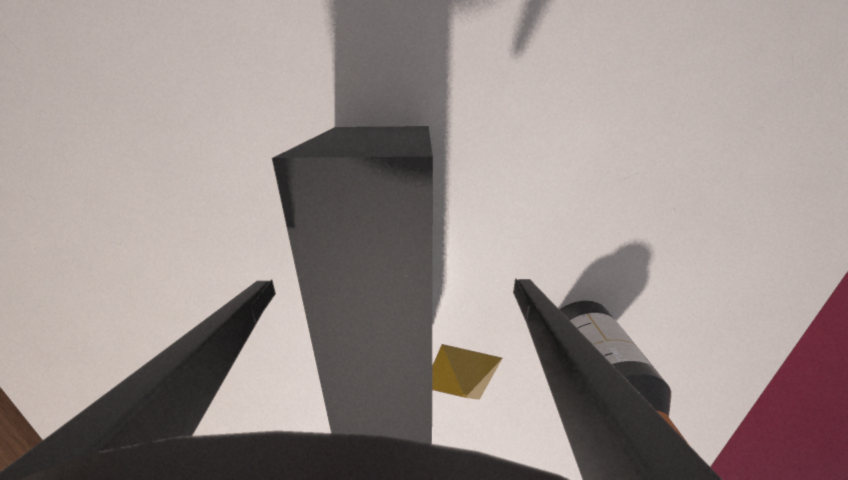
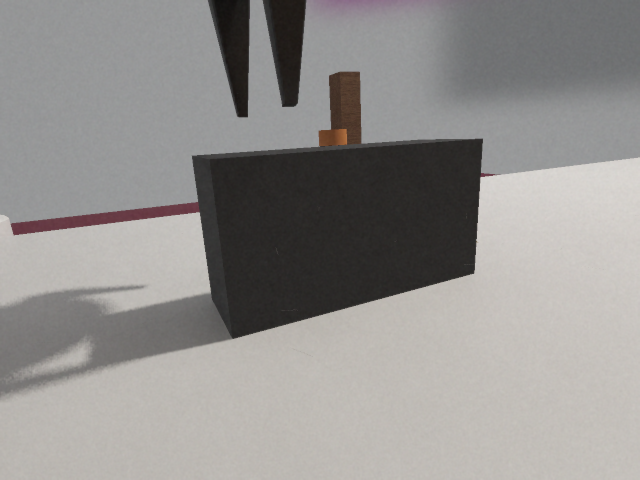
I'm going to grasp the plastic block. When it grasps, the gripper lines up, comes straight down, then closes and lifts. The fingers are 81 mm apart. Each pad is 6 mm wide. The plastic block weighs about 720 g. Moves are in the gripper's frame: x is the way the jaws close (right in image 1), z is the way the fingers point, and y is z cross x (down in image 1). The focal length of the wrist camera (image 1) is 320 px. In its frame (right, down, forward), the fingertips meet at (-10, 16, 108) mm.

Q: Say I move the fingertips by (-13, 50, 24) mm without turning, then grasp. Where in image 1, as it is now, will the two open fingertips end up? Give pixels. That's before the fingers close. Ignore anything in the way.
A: (290, 345) and (461, 345)

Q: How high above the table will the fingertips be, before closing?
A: 84 mm

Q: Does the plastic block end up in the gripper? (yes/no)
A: yes

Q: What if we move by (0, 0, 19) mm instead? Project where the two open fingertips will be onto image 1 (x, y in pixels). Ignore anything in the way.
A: (294, 258) and (501, 257)

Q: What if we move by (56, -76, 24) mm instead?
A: (441, 31) and (708, 30)

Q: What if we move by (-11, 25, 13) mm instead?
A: (273, 318) and (471, 317)
